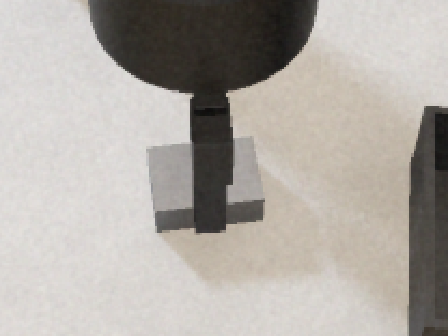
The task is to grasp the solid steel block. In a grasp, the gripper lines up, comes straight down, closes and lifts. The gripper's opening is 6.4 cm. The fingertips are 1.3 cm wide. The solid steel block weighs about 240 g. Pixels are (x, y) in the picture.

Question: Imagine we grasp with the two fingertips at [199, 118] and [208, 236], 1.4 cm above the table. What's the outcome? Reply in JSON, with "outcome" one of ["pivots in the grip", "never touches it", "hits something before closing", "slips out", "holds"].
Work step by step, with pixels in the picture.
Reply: Way in: clear.
The fingers overlap it by 0.5 cm from their tips.
Width at the pads: 3.4 cm
Once gripped, the pads press on it head-on.
Weight: about 240 g
Center of mass: [204, 184], 0.0 cm horizontally from the middle of where it's gripped
The pads can hold that.
Answer: {"outcome": "holds"}
